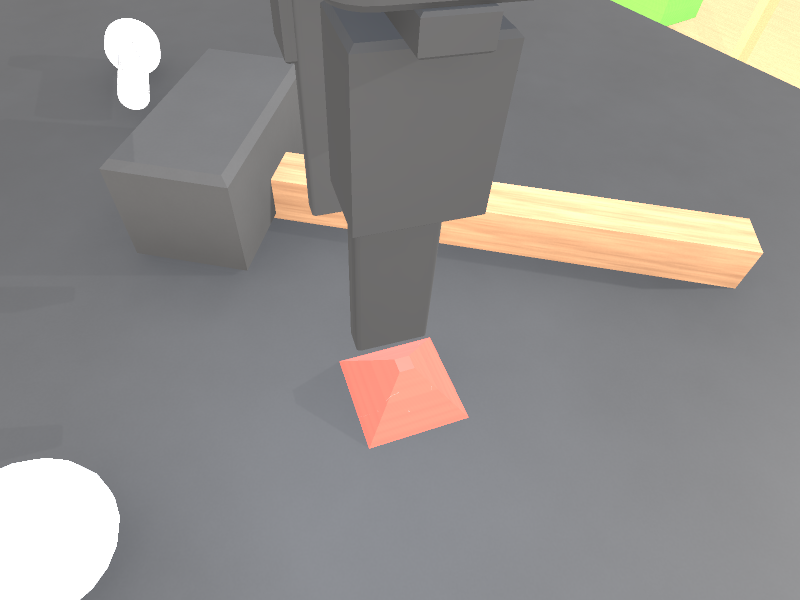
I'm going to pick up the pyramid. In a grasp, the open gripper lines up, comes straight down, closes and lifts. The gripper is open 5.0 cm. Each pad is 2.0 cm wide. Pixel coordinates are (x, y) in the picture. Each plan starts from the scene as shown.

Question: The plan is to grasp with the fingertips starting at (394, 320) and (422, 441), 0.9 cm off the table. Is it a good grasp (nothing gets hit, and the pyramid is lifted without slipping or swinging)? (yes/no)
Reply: no

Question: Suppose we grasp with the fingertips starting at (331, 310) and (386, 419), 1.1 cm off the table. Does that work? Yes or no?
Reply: No
